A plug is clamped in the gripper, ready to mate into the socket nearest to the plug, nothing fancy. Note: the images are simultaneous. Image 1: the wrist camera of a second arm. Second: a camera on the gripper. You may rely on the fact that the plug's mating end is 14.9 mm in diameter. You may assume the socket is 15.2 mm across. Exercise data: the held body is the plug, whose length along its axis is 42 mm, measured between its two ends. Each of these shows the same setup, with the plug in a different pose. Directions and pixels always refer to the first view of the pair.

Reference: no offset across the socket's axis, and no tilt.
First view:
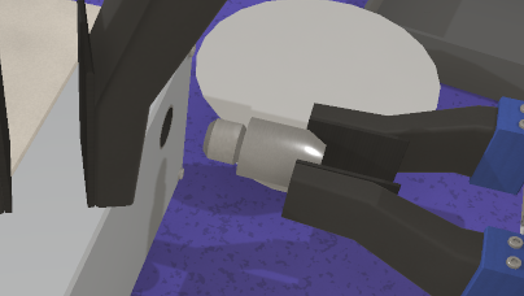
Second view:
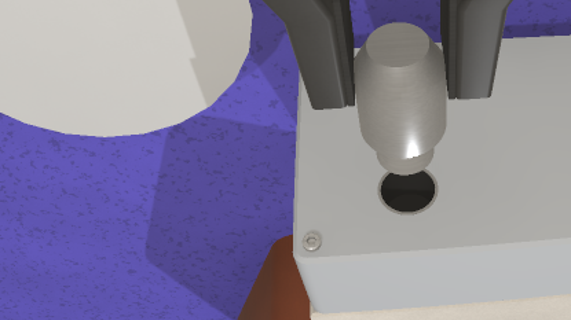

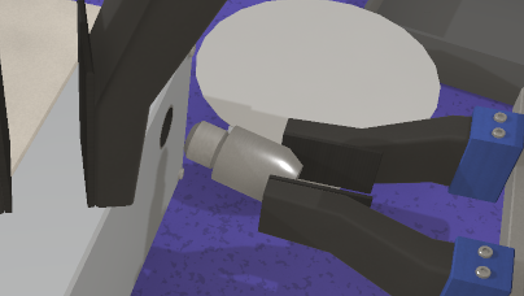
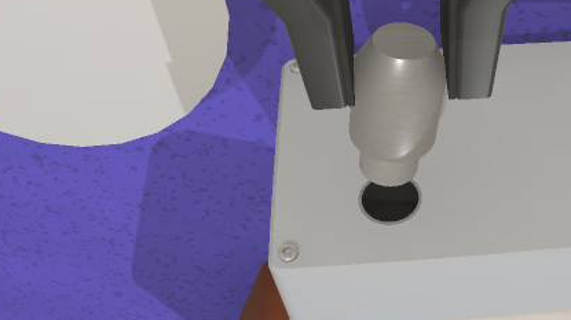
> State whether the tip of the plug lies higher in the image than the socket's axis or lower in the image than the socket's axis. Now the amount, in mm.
Lower, 1.5 mm
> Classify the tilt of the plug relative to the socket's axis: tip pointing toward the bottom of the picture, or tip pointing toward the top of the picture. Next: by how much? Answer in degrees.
Up, 10 degrees
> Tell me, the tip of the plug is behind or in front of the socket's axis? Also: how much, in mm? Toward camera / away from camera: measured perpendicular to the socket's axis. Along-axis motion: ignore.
Behind, 1.5 mm
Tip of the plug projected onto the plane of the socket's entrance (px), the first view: (166, 131)
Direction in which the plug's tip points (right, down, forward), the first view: [-0.87, -0.44, 0.23]

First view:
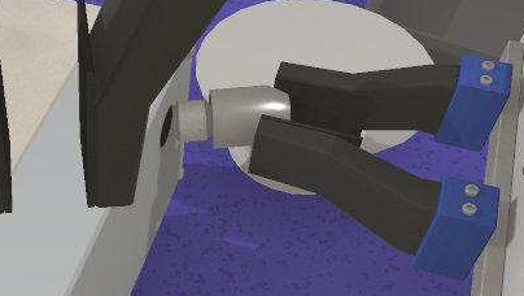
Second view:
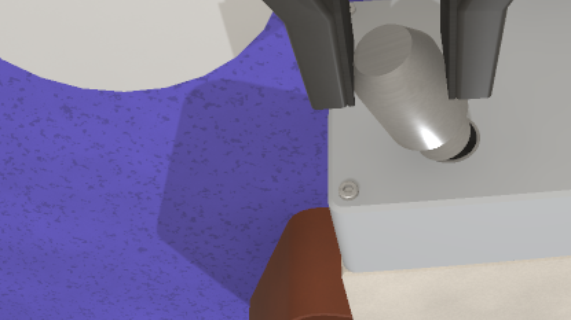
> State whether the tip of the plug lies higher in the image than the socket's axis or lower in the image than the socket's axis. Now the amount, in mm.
Higher, 2.2 mm
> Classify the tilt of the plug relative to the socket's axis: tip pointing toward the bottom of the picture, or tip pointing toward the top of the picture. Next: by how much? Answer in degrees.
Down, 18 degrees
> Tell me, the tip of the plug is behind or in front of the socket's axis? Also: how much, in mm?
In front, 1.0 mm
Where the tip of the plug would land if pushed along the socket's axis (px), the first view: (167, 121)
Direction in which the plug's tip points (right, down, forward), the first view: [-0.99, 0.06, 0.10]
